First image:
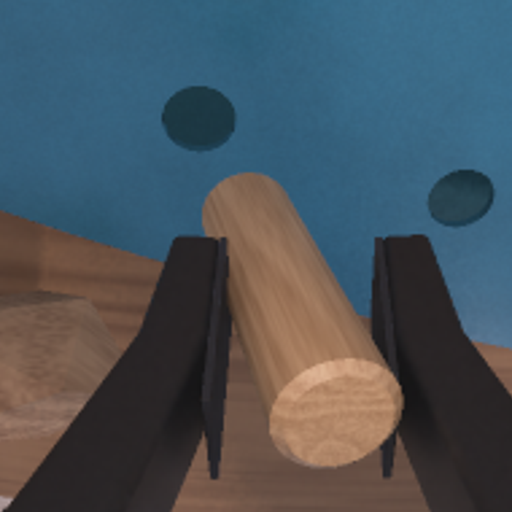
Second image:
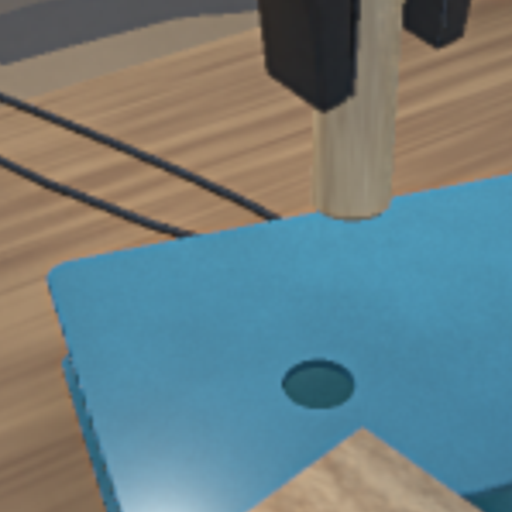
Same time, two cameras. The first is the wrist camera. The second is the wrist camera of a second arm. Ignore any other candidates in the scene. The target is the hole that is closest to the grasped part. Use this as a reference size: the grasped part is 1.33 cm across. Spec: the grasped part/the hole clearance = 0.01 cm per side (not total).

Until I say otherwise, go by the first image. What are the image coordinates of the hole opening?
[199, 119]
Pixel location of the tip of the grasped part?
[245, 211]
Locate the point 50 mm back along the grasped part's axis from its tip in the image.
[331, 403]
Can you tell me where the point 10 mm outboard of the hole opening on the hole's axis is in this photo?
[197, 146]
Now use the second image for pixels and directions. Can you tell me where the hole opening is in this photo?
[318, 383]
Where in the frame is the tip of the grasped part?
[350, 208]
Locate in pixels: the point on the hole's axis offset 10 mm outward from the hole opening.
[320, 342]
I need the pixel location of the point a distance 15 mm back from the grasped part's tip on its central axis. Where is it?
[354, 119]
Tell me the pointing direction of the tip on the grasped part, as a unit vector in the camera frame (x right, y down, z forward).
[-0.01, 0.82, 0.57]
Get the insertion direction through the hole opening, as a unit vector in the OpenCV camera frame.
[0.00, 0.67, 0.74]
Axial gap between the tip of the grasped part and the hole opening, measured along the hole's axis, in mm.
33.9 mm
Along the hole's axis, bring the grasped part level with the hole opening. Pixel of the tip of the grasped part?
[342, 360]
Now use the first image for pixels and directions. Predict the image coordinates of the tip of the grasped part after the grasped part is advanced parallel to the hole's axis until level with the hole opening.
[241, 108]
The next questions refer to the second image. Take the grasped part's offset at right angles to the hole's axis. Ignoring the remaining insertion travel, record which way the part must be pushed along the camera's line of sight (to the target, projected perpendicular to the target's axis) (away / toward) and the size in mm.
Toward, 6.7 mm
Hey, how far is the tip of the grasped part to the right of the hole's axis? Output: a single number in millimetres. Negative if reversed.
4.3
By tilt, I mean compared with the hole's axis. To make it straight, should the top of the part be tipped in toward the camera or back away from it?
It should be tipped 13.2 degrees in toward the camera.
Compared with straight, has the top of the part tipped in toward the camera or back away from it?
It has tipped 13.2 degrees back away from the camera.
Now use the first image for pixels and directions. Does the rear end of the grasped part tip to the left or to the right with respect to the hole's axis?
right
